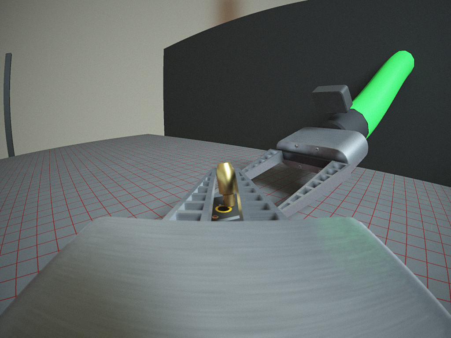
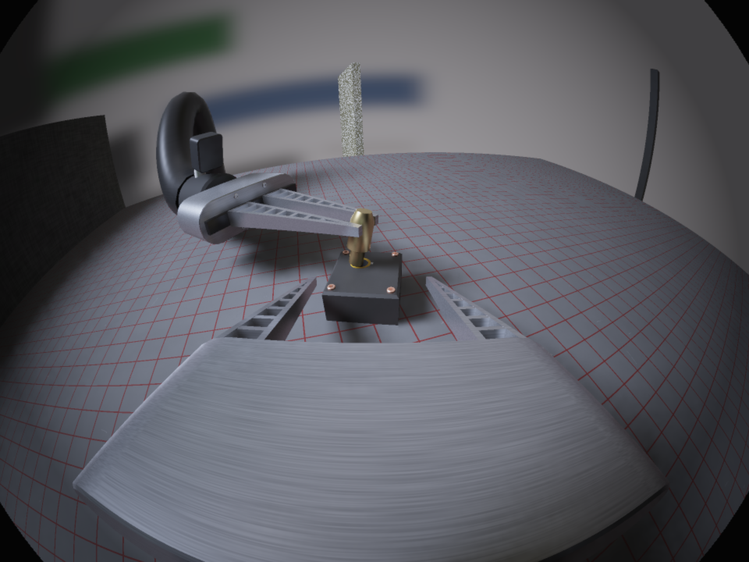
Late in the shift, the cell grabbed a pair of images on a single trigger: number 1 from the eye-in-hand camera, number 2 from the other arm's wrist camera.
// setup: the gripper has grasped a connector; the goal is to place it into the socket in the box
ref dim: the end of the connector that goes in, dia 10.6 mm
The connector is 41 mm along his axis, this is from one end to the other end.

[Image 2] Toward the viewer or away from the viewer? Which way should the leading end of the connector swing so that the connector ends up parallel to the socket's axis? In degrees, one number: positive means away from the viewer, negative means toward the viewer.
1
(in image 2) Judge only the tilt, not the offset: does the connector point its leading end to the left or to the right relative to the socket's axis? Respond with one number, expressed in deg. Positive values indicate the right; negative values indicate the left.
-12
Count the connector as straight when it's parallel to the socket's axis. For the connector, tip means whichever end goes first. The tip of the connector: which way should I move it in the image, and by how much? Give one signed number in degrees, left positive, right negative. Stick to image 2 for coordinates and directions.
-12°
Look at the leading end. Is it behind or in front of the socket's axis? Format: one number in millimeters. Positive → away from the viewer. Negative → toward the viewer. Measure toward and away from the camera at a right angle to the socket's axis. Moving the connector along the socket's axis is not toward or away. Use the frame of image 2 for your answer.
-5
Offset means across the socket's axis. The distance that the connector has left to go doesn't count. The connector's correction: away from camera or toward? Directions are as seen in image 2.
Away from the camera.
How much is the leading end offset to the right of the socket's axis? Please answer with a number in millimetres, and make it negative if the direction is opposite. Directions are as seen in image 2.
-4
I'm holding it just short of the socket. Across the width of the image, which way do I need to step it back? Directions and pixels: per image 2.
To the right.
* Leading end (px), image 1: (229, 206)
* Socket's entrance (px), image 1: (223, 208)
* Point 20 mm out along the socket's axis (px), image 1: (223, 188)
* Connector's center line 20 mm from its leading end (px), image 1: (227, 185)
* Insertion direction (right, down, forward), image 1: [0.00, 0.96, 0.26]
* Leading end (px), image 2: (355, 264)
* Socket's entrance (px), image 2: (360, 263)
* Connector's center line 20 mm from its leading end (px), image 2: (359, 239)
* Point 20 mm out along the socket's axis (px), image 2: (359, 239)
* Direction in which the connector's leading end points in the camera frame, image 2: [-0.16, 0.84, 0.52]
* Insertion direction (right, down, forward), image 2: [0.04, 0.83, 0.56]
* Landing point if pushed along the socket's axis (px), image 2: (355, 266)
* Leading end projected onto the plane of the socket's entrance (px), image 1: (229, 208)
